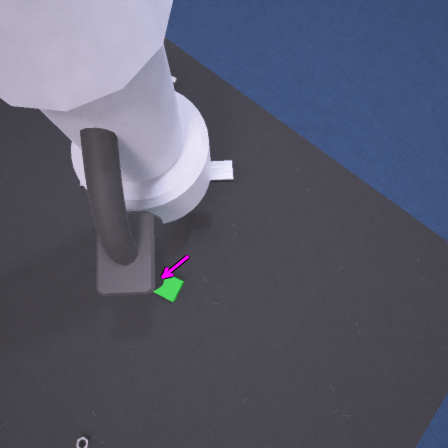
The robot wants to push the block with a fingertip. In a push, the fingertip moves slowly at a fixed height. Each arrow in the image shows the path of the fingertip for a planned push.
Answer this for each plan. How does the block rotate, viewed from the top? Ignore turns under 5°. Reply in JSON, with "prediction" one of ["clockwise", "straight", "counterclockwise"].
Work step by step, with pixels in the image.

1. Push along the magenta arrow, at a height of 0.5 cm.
Center of mass: [168, 286]
Path: [187, 256] to [163, 276]
Looking along the push, its line passes 1.1 cm right of the center of mass.
Pushing on the right turns it counterclockwise.
Answer: {"prediction": "counterclockwise"}
